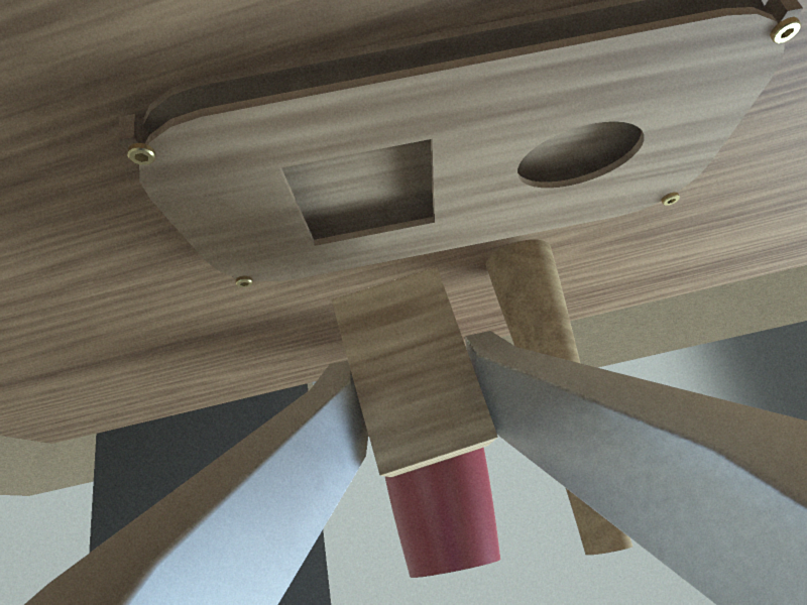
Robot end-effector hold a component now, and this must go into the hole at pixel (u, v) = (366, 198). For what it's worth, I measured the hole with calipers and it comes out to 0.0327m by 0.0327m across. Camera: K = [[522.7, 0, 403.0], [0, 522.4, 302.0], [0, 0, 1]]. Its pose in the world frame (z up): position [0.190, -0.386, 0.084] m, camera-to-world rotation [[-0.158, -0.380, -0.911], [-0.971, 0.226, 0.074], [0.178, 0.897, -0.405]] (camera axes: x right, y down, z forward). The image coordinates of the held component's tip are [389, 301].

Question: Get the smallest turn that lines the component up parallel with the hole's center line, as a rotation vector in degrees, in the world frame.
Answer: [-6, 5, 0]

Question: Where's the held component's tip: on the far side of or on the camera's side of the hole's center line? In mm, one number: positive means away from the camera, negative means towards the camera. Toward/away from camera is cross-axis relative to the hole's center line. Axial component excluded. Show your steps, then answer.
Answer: Leading end at [389, 301], hole at [366, 198]
Gap along the axis ≈ 18.3 mm
Pushed straight in, it lands at [378, 241]
Its miss has a component of 44.2 px away from the camera
Scale that way ≈ 2.16 px/mm
Offset = 44.2 / 2.16 = 20.5 mm
Answer: 20.5

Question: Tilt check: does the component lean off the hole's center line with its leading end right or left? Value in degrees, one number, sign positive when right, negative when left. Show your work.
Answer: Leading end at [389, 301]
30 mm back along its center line: [424, 412]
If it were straight, that would be at [410, 414]
The difference has a component of 14.3 px right
At about 4.18 px/mm, that's 14.3 / 4.18 = 3.4 mm
Its rear end leans asin(3.4 / 30) = 7° that way, so its leading end points left
Answer: -7

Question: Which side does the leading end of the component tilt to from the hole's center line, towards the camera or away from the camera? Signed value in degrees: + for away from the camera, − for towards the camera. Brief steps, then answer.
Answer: If it were straight, the component would be seen about 66° from end-on
It's seen about 70° from end-on
Its rear end leans 70 - 66 = 4° away from the camera, so its leading end points towards the camera
Answer: -4

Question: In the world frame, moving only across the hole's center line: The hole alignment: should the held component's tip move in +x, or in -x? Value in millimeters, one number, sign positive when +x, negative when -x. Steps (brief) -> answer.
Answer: Move right ≈ -1.1 mm, along [-0.11, -0.99, 0.00]
Move away from the camera ≈ -20.5 mm, along [-0.99, 0.11, 0.00]
x: -1.1 × -0.11 + -20.5 × -0.99 = 20.4 mm
Answer: 20.4

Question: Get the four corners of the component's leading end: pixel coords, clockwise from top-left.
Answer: [331, 299], [437, 266], [437, 302], [349, 330]

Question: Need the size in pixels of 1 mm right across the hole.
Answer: 4.2

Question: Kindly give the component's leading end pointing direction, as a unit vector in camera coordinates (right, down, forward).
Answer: [-0.29, -0.90, 0.33]
